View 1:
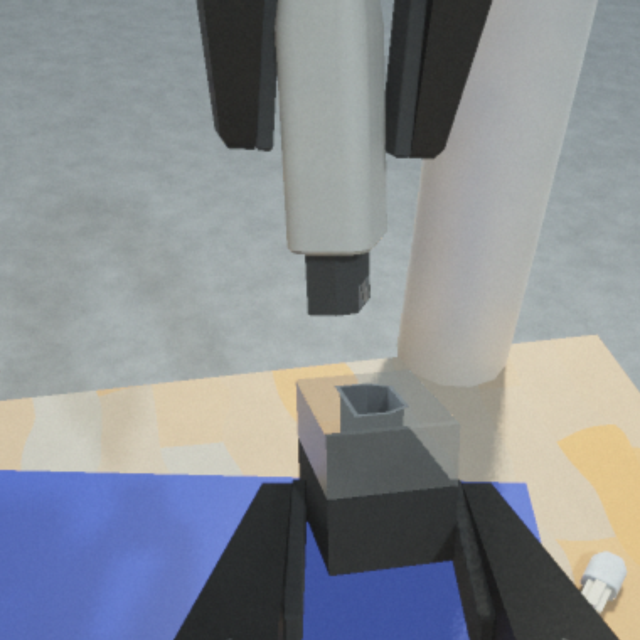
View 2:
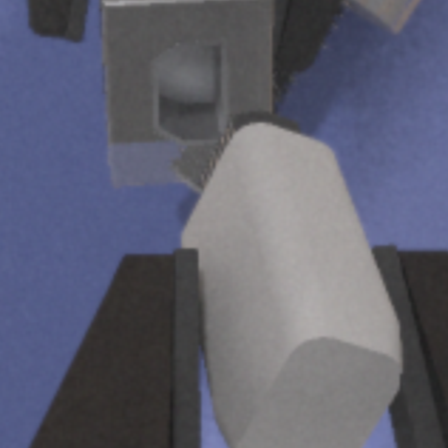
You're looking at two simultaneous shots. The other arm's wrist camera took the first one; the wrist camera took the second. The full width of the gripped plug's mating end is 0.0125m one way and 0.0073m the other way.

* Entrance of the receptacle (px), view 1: (372, 398)
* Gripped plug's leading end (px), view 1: (341, 305)
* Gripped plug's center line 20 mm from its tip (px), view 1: (336, 171)
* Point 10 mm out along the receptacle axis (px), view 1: (372, 338)
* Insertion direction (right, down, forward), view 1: [0.02, 0.94, 0.35]
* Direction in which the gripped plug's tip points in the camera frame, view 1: [0.04, 0.93, 0.36]
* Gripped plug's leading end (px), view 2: (244, 156)
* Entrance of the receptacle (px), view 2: (190, 94)
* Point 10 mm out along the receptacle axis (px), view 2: (197, 134)
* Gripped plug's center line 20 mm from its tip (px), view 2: (272, 254)
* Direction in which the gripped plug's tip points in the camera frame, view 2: [-0.10, -0.49, 0.86]
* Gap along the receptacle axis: 15.6 mm
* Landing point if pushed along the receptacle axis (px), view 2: (229, 92)
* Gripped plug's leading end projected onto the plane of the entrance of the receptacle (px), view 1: (342, 401)

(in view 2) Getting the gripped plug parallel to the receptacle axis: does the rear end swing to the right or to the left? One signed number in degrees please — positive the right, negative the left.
-1.2

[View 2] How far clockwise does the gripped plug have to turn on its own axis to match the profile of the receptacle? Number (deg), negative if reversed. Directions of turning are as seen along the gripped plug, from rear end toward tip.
-25.2

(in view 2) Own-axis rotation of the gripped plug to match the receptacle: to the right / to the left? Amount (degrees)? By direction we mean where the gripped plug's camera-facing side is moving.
Left, 25.2 degrees
